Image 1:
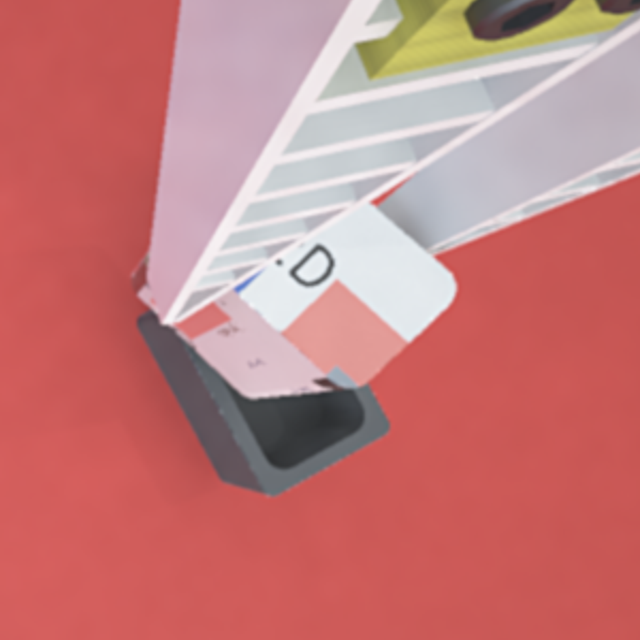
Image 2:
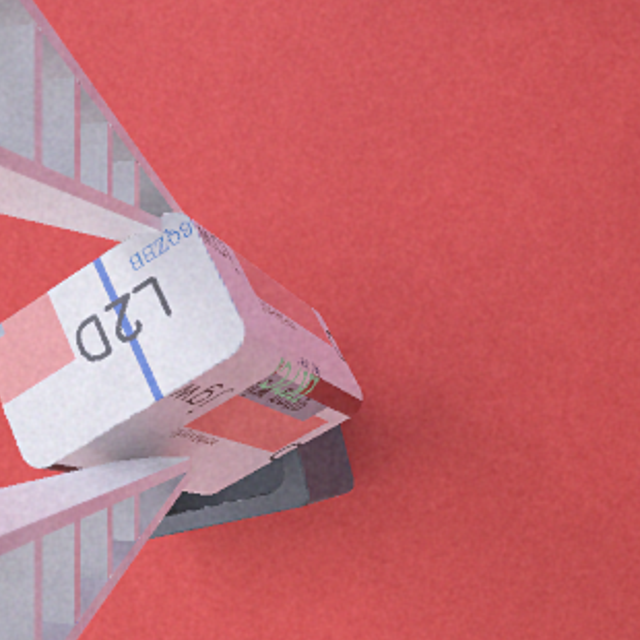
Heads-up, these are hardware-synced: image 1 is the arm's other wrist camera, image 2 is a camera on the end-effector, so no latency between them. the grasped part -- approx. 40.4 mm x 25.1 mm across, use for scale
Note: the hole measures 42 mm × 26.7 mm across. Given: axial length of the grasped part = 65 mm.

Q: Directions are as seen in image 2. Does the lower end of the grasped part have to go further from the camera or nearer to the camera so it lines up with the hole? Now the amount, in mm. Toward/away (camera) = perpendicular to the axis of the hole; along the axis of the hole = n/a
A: 20 mm further
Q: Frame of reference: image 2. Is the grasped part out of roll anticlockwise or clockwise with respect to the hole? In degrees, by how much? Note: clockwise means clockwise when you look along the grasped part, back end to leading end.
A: 16.0° anticlockwise
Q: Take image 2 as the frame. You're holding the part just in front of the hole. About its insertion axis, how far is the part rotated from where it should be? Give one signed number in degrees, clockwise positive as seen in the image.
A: -16.0°
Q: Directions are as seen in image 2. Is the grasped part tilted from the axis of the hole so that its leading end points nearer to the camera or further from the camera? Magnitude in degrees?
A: 6.5° further
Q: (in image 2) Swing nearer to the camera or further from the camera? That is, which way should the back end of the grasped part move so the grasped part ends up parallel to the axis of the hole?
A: Further
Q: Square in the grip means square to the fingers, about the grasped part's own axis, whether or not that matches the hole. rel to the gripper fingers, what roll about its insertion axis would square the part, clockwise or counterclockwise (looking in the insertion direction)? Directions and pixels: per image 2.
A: clockwise
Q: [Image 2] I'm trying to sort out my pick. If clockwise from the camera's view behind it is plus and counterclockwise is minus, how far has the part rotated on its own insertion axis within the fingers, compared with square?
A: -30.9°
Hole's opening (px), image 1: (280, 371)
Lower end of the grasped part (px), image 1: (226, 304)
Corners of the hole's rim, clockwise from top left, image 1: (189, 319), (286, 266), (372, 423), (275, 477)
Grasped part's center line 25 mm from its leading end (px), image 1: (252, 288)
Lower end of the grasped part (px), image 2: (256, 401)
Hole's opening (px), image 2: (189, 448)
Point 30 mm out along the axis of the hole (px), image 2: (113, 459)
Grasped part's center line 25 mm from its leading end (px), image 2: (208, 382)
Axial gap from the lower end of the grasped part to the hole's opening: 5 mm
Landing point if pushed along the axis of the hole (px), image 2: (265, 401)
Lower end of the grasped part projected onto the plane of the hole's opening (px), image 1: (218, 305)
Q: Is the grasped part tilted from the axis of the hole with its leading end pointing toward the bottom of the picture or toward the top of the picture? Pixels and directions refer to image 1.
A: Down
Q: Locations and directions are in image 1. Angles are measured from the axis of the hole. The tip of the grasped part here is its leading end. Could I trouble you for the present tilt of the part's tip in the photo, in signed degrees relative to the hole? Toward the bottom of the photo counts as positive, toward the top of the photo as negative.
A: +3.8°
